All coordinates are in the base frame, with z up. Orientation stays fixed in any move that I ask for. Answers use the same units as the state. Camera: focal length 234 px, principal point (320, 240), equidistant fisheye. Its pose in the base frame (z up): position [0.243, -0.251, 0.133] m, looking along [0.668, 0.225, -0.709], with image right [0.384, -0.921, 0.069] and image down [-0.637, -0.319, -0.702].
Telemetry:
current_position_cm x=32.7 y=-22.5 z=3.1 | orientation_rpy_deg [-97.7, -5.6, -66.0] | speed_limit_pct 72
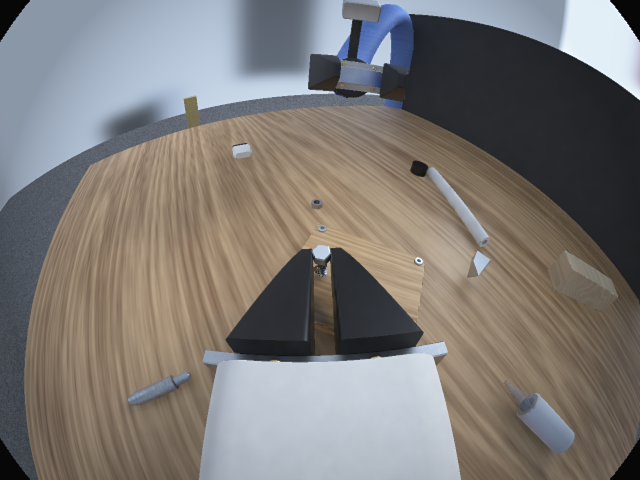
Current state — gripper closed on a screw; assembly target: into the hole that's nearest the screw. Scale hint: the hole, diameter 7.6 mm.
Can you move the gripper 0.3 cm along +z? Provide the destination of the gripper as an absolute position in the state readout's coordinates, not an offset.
x=32.7 y=-22.5 z=3.4
